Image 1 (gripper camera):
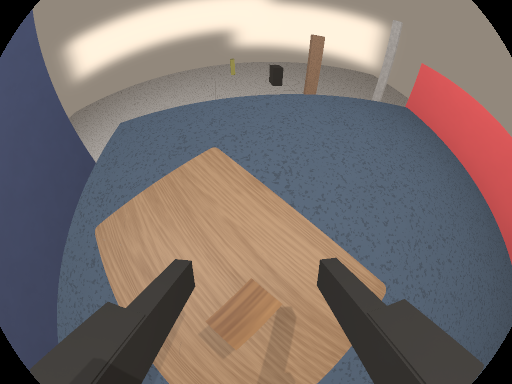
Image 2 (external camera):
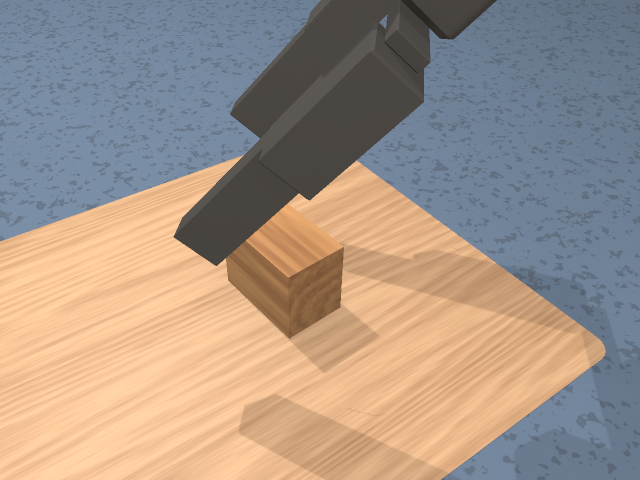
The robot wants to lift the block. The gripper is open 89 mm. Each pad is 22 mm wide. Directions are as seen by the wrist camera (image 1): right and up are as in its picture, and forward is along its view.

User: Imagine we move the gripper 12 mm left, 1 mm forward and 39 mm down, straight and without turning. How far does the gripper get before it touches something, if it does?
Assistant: All the way
